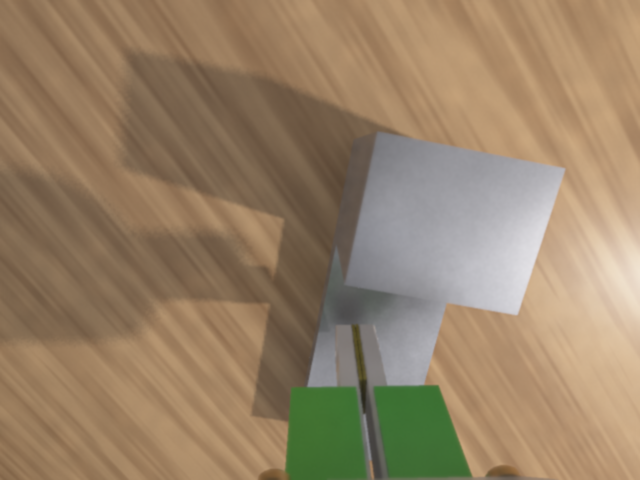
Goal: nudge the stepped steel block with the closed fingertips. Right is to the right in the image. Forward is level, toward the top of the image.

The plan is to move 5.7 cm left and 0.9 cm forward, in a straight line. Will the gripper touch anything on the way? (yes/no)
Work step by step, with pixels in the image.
Path of the gripper's tip: (354, 340) to (152, 313)
Height above the table: 2.3 cm to 2.3 cm
Nothing is in the way.
Answer: no
